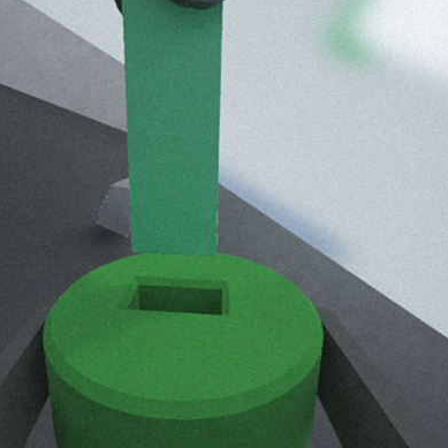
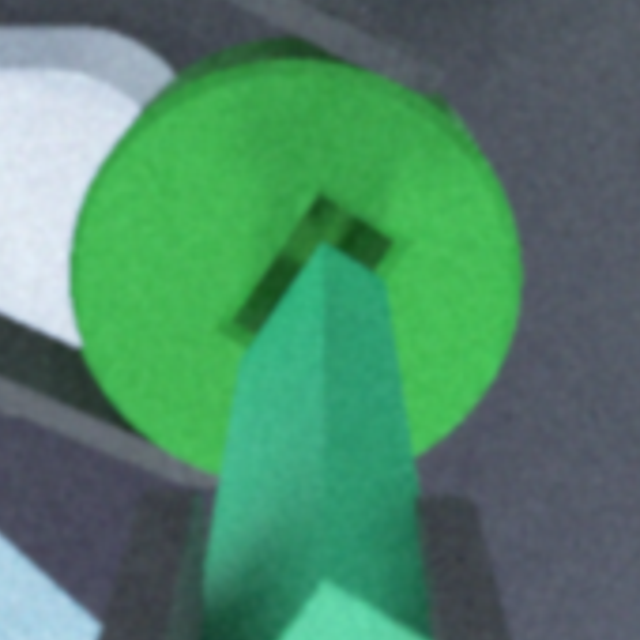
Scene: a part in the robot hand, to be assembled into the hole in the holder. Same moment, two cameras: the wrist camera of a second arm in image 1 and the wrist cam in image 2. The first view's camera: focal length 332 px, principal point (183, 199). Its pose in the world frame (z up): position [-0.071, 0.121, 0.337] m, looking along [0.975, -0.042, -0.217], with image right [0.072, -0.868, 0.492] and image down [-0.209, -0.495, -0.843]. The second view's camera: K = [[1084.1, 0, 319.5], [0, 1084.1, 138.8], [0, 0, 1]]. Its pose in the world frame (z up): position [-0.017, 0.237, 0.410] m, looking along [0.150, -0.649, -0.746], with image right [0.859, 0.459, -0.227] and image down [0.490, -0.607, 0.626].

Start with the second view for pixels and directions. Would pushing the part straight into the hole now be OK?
Yes. It's lined up and straight, so guide it straight in.

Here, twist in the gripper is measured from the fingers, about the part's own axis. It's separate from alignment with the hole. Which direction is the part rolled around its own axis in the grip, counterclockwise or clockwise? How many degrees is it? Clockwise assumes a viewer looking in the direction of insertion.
Clockwise, 32°
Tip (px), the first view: (176, 246)
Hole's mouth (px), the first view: (176, 293)
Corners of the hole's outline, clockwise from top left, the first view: (138, 279), (222, 283), (222, 311), (125, 305)
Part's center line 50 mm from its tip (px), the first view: (175, 62)
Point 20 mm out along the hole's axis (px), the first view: (176, 230)
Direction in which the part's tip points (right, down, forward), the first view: [0.00, 0.97, 0.24]
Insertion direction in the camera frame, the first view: [0.00, 0.97, 0.24]
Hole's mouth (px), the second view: (312, 285)
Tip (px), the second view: (312, 321)
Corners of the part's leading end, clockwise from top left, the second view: (322, 241), (385, 280), (301, 398), (240, 361)
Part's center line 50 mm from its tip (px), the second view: (308, 503)
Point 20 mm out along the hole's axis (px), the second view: (311, 334)
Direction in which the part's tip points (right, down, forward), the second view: [0.00, -0.23, 0.97]
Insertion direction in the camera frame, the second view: [0.00, -0.23, 0.97]
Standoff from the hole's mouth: 15.2 mm
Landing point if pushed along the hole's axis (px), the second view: (312, 285)
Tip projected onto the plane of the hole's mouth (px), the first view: (176, 293)
